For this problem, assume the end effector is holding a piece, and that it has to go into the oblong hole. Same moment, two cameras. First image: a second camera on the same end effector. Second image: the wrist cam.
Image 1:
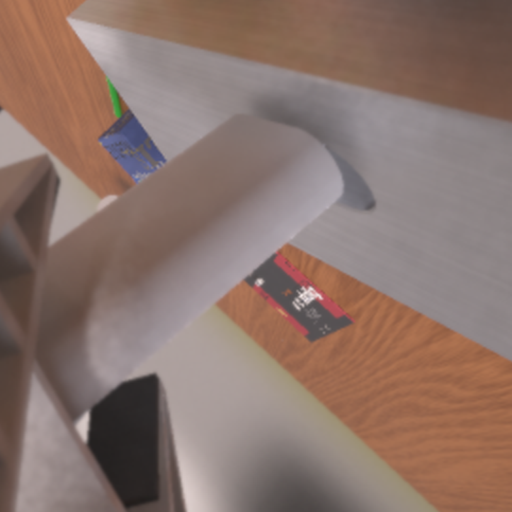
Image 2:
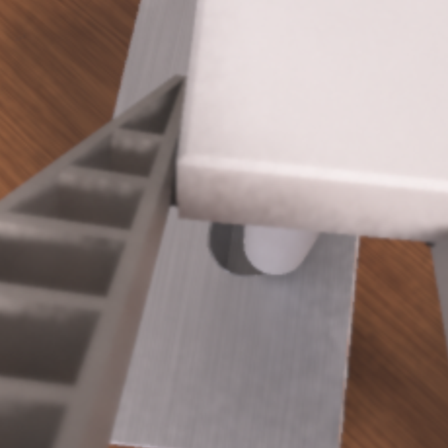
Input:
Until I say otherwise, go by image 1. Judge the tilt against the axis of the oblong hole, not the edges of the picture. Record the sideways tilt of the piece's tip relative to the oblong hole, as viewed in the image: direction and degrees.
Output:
Right, 9°

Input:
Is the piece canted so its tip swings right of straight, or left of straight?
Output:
Right
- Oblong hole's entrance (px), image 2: (252, 208)
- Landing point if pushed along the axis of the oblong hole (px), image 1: (293, 142)
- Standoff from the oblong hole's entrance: 3.3 mm

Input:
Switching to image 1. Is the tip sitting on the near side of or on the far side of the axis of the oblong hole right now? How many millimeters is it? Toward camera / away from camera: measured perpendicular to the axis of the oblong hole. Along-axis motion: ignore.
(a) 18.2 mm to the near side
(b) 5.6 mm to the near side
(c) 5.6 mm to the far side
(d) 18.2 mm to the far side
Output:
b
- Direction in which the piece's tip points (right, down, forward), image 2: [-0.16, 0.37, 0.92]
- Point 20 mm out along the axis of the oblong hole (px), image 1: (229, 245)

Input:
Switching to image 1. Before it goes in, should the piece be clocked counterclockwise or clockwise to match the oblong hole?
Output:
clockwise

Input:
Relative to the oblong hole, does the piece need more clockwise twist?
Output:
Yes.
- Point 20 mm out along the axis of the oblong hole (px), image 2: (241, 176)

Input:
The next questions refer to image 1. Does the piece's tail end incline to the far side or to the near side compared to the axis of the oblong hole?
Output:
Near side

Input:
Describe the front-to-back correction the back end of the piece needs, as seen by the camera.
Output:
Leaning away from the camera
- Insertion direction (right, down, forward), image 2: [0.04, 0.39, 0.92]
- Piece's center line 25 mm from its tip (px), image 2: (293, 175)
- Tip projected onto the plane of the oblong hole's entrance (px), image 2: (279, 218)
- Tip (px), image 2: (277, 213)

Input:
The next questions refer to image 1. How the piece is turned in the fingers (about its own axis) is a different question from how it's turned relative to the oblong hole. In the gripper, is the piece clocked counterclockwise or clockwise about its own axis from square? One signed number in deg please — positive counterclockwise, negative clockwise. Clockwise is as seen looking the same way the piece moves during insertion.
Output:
4
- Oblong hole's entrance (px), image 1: (301, 164)
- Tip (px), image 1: (281, 155)
